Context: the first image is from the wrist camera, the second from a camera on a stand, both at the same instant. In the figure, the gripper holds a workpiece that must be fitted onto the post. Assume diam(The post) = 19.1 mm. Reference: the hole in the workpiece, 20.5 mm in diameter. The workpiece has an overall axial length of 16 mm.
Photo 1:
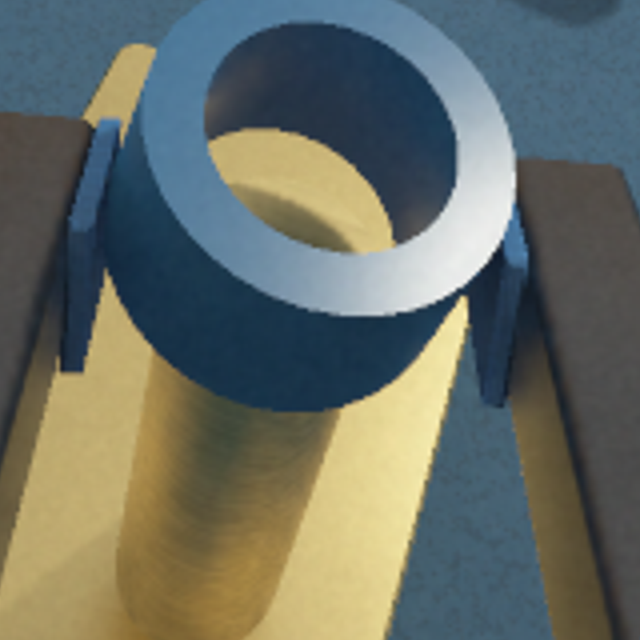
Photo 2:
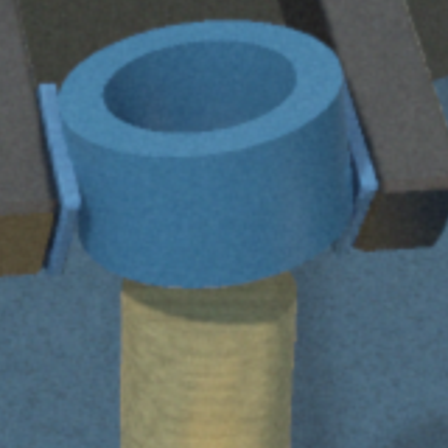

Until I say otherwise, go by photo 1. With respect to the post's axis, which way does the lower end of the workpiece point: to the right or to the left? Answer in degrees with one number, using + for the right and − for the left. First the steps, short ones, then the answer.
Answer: Lower end at [278, 235]
10 mm back along its center line: [312, 171]
If it were straight, that would be at [296, 166]
The difference has a component of 16.4 px to the right
At about 12.61 px/mm, that's 16.4 / 12.61 = 1.3 mm
Its back end leans asin(1.3 / 10) = 7° that way, so its lower end points to the left
Final answer: -7

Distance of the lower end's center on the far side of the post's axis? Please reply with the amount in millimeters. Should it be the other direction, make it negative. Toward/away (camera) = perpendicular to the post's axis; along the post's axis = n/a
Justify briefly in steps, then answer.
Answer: Photo 1: lower end at [278, 235], post at [276, 271]
Photo 2: lower end at [215, 213], post at [209, 287]
Let g be the gap along the axis, d the offset away from photo 1's camera, and s the offset to the right in photo 1
s ≈ -0.6 mm
In photo 1 it looks 2.8 mm out along the axis: 0.52 g + 0.86 d = 2.8
In photo 2 it looks 7.9 mm out along the axis: 0.85 g - 0.52 d - 0.06 s = 7.9
Solving: g = 8.2 mm, d = -1.7 mm
Final answer: -1.7

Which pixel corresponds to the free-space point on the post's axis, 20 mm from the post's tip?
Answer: [311, 138]

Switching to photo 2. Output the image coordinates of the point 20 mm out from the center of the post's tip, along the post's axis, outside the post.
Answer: [214, 125]

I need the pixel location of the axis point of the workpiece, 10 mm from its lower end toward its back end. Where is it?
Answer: [205, 133]

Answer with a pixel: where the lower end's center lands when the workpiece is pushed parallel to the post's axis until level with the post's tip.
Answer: [213, 279]

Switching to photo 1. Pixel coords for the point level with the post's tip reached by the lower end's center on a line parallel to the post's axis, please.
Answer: [265, 287]

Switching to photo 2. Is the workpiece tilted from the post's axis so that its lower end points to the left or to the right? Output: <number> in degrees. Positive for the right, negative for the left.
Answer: 7

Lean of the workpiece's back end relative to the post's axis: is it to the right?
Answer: no
